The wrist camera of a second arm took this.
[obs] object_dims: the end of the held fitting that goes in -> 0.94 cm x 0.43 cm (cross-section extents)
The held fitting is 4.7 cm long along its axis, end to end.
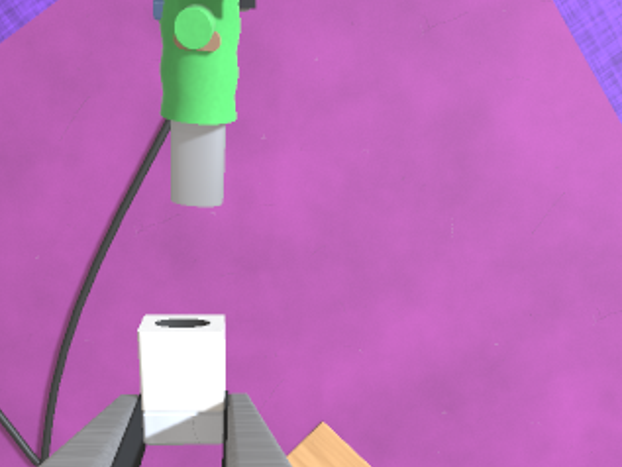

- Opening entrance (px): [182, 323]
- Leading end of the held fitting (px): [196, 202]
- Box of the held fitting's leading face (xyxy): [172, 198, 221, 206]
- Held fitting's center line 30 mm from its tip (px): [200, 19]
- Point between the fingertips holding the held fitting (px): [218, 3]
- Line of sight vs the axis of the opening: 72°
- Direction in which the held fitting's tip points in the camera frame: [-0.08, 0.87, 0.49]
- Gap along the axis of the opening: 23.2 mm
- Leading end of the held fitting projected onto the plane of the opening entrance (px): [199, 325]
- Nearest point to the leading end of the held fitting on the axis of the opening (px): [178, 201]

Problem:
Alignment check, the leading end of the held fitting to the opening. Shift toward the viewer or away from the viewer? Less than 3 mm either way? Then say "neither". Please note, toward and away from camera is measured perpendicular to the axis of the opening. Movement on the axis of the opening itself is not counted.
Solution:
neither

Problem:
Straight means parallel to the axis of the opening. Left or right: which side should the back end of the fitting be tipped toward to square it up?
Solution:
Left

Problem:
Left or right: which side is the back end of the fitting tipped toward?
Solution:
Right

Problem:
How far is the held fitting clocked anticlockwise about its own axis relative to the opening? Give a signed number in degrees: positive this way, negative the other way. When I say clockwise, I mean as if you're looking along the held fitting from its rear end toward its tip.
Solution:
0

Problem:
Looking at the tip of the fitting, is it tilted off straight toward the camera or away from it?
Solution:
Away

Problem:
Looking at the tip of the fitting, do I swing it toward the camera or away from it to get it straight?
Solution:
Toward
